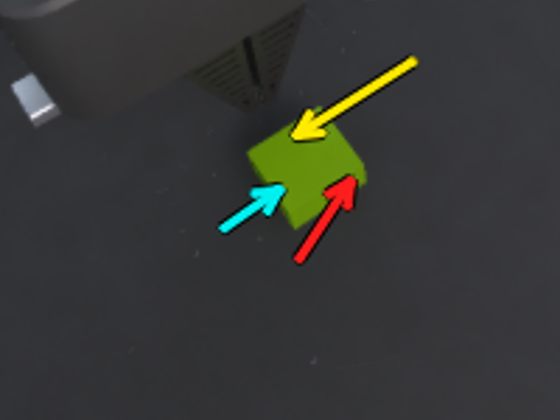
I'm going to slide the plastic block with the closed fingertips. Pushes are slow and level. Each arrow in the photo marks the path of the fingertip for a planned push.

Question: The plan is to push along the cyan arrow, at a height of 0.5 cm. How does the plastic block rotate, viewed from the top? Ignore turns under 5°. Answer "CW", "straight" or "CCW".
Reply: straight

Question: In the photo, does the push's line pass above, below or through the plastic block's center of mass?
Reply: Through it

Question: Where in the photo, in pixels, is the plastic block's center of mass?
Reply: (307, 167)

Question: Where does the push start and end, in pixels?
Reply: From (223, 228) to (279, 189)
